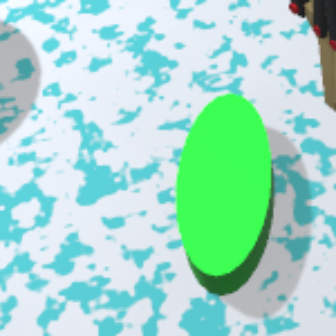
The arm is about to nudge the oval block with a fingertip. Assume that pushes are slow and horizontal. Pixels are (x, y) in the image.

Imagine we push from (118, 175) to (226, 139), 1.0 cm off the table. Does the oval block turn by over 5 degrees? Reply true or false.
true
